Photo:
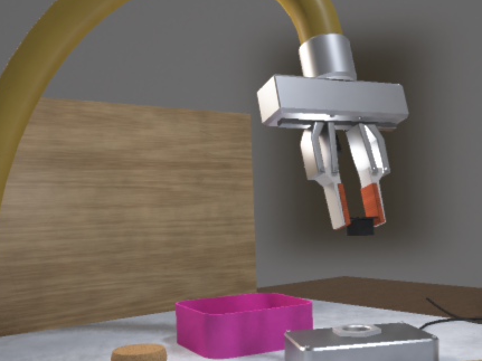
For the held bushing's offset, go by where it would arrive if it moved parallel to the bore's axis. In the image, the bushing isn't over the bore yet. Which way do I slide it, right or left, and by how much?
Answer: Left, 6.5 mm

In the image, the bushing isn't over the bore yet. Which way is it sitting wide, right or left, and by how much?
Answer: Right, 6.5 mm
